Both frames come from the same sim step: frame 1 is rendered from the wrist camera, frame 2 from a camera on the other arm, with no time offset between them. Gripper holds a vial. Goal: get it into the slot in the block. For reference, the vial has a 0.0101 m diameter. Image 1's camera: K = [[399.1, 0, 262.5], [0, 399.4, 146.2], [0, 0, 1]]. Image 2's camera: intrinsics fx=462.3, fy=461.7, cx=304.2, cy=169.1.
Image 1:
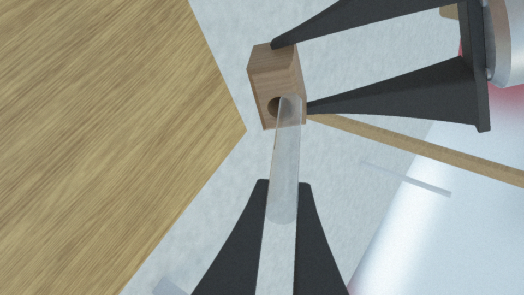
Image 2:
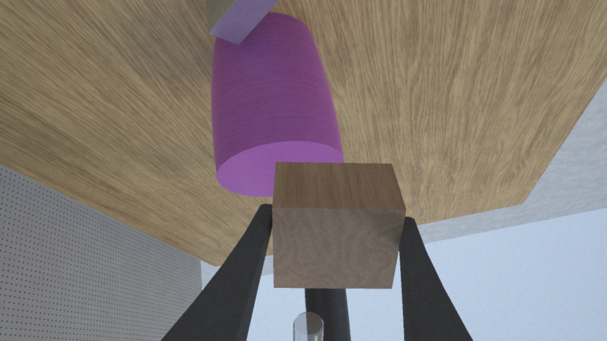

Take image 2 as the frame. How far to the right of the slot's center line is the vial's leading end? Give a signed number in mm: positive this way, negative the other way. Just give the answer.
-11.1
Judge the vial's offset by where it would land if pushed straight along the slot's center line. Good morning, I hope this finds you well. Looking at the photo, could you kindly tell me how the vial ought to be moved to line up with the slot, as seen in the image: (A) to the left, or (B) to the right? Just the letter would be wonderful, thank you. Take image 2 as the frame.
B
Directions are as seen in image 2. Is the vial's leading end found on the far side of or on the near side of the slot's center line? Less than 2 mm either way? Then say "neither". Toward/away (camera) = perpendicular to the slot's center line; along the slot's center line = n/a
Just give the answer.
near side
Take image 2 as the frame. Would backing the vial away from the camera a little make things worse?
No
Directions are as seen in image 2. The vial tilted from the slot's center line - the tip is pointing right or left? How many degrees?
0°
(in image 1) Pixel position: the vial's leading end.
(290, 101)
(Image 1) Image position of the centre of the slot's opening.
(279, 109)
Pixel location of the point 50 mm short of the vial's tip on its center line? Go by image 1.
(284, 173)
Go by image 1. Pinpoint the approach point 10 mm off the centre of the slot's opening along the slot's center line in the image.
(278, 119)
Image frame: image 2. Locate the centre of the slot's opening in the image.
(346, 267)
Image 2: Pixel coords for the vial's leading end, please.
(308, 323)
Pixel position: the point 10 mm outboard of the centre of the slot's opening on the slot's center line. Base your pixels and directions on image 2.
(344, 289)
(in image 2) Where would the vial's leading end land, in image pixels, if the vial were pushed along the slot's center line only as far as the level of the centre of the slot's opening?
(310, 287)
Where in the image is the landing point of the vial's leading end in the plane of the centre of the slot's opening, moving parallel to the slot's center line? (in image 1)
(292, 84)
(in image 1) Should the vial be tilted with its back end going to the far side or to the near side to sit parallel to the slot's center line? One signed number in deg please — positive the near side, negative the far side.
1
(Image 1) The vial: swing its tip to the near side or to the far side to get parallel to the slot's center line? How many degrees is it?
far side, 1°
